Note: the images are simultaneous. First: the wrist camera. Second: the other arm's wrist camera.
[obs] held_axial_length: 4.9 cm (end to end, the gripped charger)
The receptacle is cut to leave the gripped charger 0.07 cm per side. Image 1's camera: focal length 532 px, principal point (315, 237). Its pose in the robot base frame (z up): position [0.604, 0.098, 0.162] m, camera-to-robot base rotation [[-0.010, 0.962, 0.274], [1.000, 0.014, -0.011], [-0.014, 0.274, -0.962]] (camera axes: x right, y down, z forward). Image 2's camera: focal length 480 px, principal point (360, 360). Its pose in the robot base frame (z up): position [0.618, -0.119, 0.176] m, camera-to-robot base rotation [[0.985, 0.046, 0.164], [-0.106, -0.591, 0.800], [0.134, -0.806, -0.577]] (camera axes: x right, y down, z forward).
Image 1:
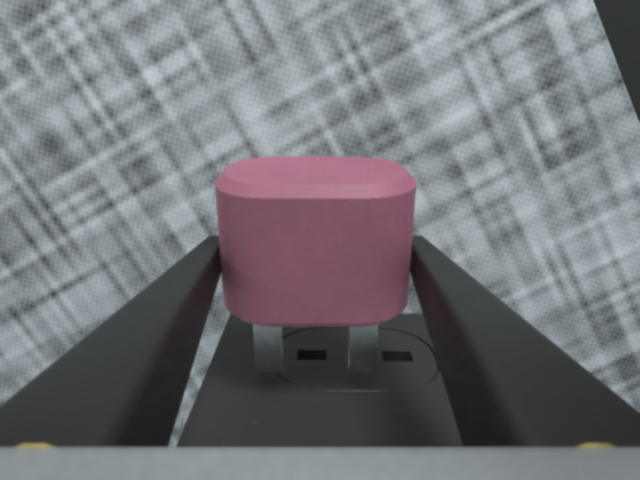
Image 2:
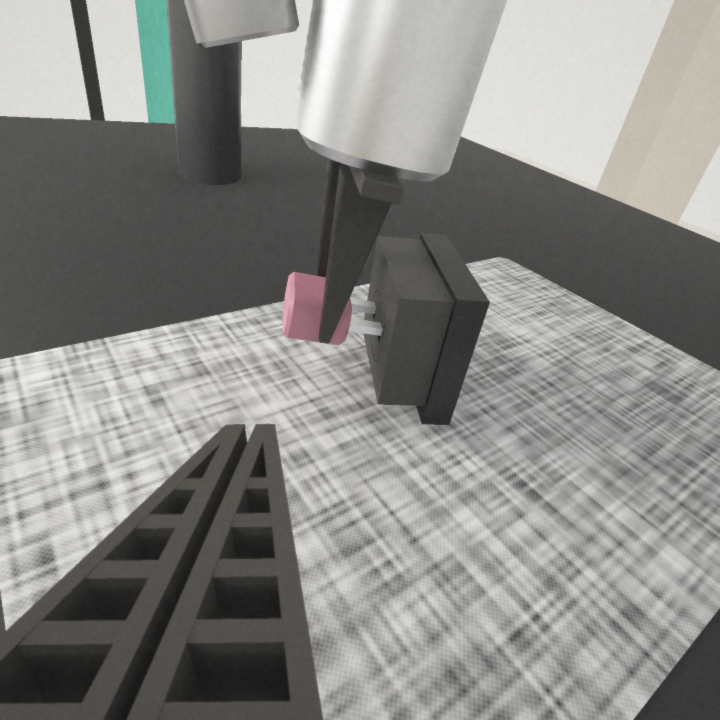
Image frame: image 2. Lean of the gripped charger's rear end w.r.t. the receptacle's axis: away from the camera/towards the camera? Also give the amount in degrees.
4° towards
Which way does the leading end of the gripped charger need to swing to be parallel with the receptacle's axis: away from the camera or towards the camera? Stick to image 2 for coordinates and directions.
towards
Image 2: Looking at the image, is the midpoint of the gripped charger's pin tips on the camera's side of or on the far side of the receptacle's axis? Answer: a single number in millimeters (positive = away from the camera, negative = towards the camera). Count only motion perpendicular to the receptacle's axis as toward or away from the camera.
-14
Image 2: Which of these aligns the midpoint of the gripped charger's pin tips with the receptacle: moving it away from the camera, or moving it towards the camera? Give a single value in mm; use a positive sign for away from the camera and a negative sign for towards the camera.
14
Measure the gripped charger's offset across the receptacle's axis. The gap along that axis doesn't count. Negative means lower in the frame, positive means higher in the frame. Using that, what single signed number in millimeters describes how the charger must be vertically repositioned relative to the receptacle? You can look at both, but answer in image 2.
-4 mm
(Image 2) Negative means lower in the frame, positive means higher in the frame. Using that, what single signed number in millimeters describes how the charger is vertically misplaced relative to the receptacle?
+4 mm
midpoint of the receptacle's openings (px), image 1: (354, 355)
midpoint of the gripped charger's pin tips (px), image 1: (315, 368)
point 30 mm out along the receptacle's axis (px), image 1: (358, 244)
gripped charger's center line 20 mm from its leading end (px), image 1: (315, 294)
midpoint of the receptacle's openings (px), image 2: (376, 325)
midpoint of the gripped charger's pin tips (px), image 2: (378, 318)
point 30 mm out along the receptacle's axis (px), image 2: (323, 322)
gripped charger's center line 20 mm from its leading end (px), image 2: (341, 312)
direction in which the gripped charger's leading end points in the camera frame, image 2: [0.96, 0.14, 0.24]
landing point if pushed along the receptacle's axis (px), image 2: (381, 318)
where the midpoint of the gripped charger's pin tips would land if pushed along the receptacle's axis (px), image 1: (315, 375)
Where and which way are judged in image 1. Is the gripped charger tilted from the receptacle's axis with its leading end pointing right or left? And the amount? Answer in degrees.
0°
